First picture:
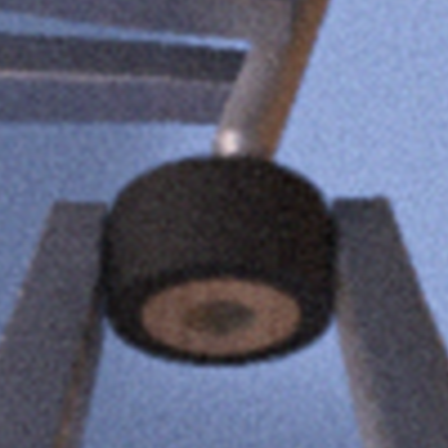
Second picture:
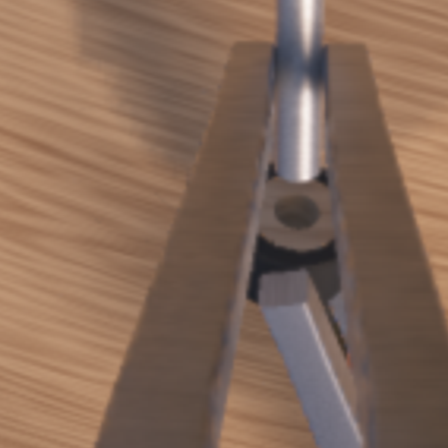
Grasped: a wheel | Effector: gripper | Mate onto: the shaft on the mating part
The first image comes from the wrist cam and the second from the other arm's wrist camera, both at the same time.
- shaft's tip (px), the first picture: [237, 165]
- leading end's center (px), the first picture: [219, 211]
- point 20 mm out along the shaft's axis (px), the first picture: [195, 274]
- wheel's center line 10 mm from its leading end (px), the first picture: [220, 275]
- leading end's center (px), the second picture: [296, 211]
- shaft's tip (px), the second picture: [297, 176]
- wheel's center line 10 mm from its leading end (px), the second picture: [289, 239]
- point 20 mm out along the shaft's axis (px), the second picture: [296, 254]
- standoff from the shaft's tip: 8.7 mm
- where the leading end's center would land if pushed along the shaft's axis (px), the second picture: [297, 176]
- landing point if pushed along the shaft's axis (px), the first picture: [237, 165]
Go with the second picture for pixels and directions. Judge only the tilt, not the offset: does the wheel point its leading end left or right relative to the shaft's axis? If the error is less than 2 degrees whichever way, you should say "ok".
right
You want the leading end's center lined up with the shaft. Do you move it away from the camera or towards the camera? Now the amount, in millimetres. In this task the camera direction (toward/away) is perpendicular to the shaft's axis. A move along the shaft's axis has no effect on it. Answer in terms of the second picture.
0.0 mm
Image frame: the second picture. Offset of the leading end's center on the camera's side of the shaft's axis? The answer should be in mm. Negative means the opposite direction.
0.0
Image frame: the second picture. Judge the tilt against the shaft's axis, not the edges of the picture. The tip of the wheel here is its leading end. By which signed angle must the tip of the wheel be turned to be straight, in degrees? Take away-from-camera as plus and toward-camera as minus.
+17°
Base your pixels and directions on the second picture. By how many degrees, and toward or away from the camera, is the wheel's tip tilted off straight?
17 degrees, toward the camera.
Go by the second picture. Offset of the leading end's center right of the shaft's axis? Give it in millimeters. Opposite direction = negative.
0.0
